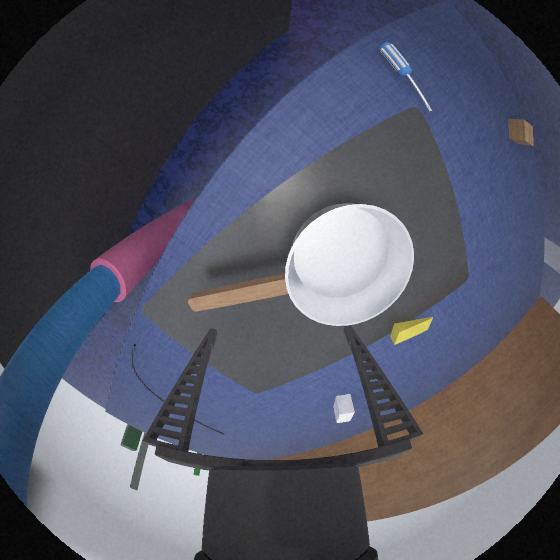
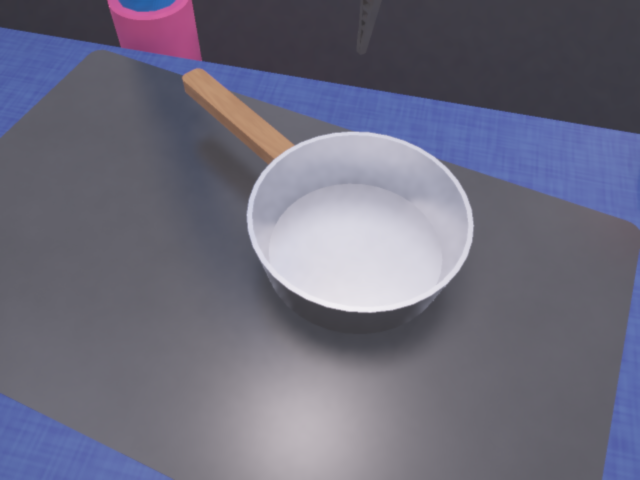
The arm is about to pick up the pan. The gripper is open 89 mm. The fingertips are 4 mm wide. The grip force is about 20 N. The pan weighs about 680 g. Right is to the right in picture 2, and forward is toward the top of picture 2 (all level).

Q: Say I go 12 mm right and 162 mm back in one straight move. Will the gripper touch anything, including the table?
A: No.
